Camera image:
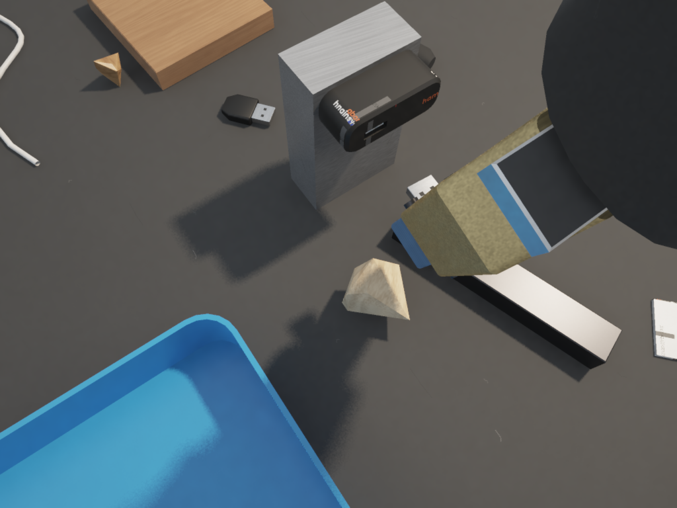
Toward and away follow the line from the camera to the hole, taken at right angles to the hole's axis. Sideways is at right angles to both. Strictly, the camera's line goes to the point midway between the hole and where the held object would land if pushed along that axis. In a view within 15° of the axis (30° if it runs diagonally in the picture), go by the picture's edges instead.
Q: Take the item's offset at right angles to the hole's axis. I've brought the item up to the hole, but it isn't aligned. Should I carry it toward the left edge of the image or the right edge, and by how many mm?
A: The right edge, 1 mm
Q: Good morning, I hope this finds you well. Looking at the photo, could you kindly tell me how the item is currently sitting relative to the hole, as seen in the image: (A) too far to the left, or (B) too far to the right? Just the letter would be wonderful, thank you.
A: A
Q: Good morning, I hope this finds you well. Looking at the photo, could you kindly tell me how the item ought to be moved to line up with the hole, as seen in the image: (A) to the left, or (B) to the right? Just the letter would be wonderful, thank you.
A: B
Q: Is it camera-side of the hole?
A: Yes.
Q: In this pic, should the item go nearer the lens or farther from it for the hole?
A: Farther
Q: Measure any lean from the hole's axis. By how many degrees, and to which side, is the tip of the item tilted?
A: 4° to the right
